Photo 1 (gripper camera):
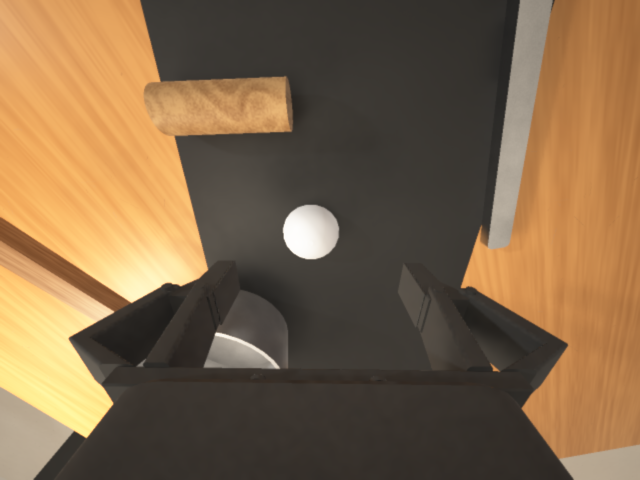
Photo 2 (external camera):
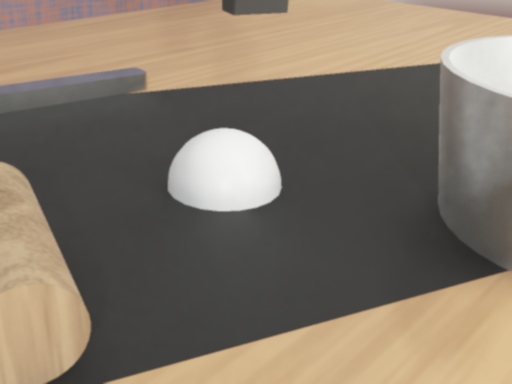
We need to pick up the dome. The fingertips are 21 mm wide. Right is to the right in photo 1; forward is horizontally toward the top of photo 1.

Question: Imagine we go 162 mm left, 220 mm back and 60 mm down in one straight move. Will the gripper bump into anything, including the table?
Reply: Yes
